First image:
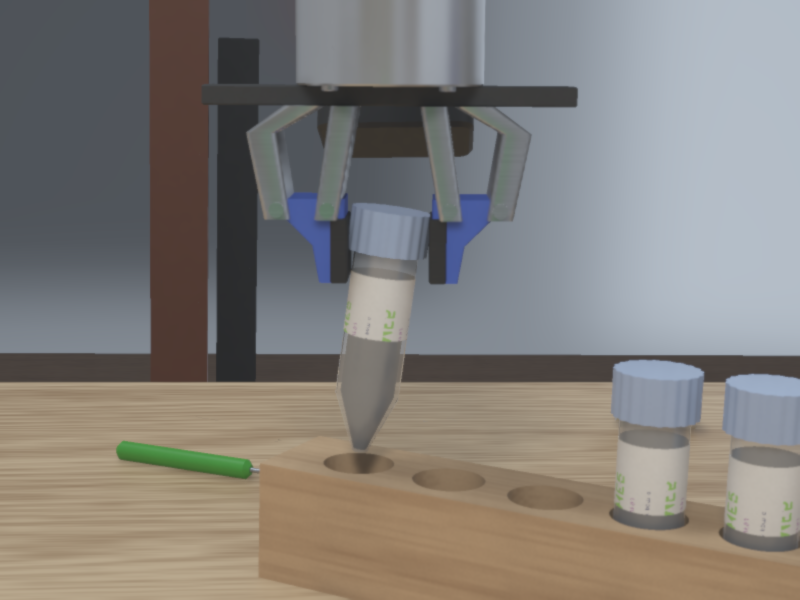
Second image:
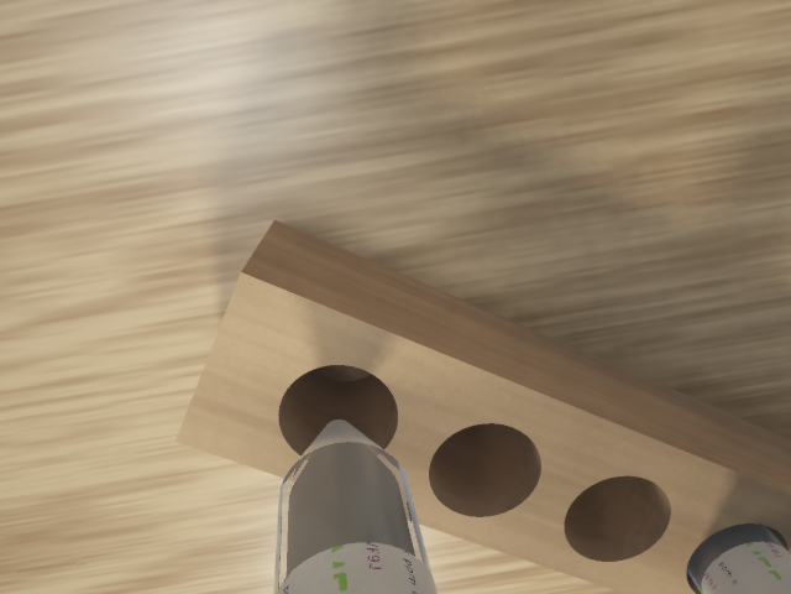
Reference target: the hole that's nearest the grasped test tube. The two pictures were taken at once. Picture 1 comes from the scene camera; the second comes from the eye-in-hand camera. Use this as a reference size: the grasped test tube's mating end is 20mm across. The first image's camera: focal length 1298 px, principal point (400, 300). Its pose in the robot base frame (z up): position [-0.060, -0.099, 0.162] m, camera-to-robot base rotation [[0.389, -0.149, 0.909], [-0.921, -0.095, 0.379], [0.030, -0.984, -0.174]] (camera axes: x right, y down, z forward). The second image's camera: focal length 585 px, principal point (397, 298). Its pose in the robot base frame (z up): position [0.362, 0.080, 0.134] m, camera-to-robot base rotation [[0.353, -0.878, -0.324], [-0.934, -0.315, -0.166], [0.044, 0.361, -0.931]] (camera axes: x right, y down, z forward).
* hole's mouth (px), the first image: (358, 463)
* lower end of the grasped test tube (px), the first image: (359, 450)
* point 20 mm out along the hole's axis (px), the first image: (360, 402)
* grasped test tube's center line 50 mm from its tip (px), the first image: (380, 296)
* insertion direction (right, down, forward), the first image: [-0.03, 0.98, 0.17]
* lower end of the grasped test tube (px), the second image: (338, 431)
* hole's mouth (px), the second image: (338, 418)
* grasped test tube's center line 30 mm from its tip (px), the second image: (350, 556)
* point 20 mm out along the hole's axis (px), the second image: (332, 488)
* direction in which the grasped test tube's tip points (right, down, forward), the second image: [-0.15, -0.36, 0.92]
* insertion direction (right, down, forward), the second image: [-0.04, -0.36, 0.93]
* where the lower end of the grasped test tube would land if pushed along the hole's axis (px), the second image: (339, 418)
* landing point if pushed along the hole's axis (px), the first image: (359, 463)

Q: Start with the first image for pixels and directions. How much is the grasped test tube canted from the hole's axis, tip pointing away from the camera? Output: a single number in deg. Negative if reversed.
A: 0

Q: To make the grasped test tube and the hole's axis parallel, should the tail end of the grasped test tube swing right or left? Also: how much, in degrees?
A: left, 6°

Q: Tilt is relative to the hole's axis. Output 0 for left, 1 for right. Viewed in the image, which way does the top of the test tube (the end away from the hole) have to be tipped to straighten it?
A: 0

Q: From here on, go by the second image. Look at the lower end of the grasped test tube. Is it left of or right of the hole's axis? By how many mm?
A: 0 mm
